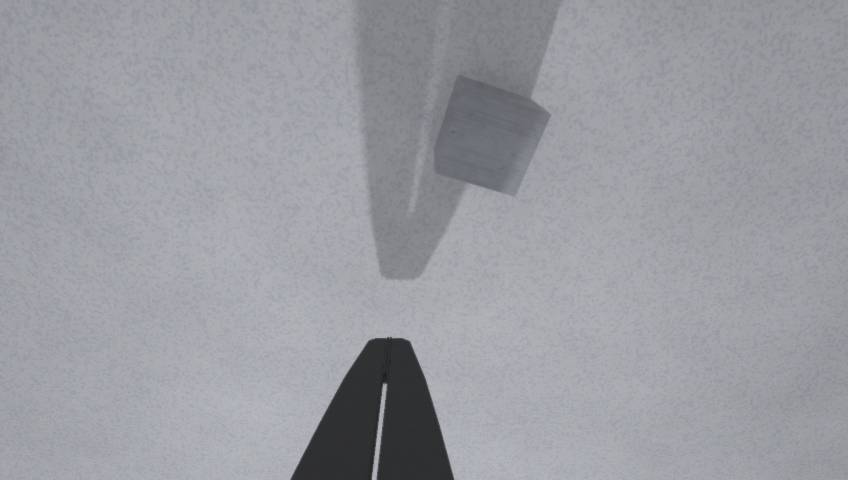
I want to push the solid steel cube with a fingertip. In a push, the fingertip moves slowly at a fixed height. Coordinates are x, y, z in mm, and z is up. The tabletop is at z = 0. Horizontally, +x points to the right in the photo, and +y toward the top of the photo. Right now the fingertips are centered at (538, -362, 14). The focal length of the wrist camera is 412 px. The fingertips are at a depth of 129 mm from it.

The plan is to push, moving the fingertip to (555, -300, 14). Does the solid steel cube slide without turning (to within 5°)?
No.
